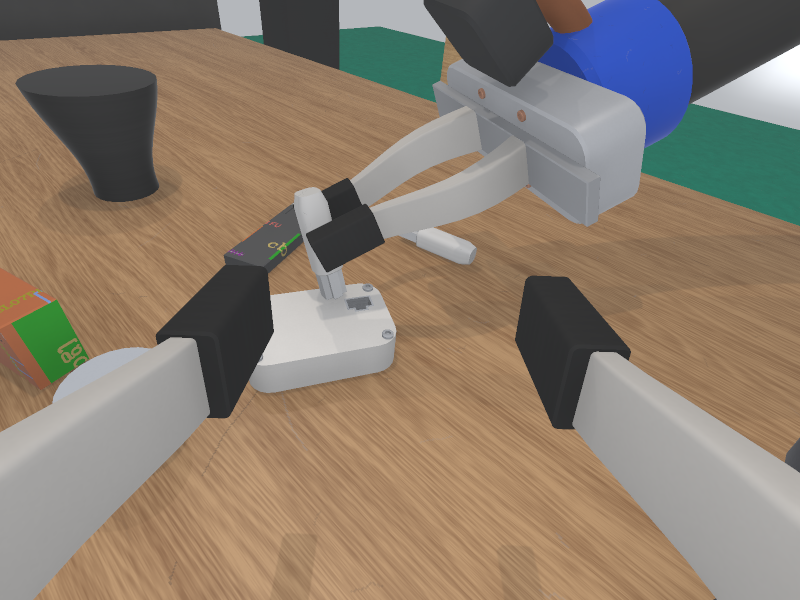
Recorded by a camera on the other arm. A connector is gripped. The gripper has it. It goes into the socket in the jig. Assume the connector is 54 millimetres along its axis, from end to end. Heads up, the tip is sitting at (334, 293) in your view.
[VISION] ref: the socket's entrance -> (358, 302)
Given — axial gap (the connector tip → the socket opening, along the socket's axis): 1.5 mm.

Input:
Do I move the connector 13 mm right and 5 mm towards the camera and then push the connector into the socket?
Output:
No. Tilt the connector's tail end 12 degrees right and 8 degrees towards the camera, pivoting on its tip. Turn it 16 degrees clockwise, as seen from its tail end. Then make that move, and slide it straight in.
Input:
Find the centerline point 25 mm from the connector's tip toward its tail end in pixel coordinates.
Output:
(322, 250)
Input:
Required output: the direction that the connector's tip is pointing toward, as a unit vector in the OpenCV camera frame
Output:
[0.14, 0.83, 0.54]
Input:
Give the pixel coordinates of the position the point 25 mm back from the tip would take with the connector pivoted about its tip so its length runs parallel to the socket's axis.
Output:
(333, 253)
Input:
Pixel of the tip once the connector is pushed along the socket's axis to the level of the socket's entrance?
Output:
(334, 295)
